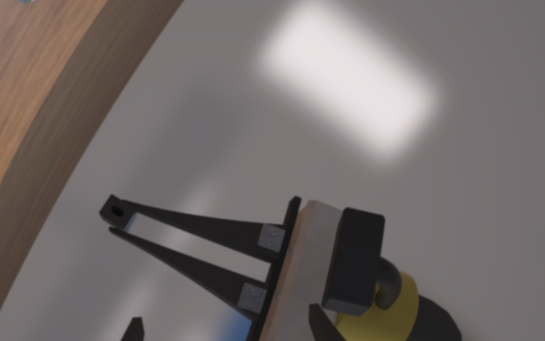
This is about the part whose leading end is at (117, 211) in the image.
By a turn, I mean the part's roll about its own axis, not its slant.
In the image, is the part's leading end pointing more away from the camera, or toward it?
Toward
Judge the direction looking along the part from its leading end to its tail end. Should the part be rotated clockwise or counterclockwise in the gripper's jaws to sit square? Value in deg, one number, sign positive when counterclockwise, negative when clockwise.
10.5
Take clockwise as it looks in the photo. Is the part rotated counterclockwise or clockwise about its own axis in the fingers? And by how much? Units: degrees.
Clockwise, 10.5°
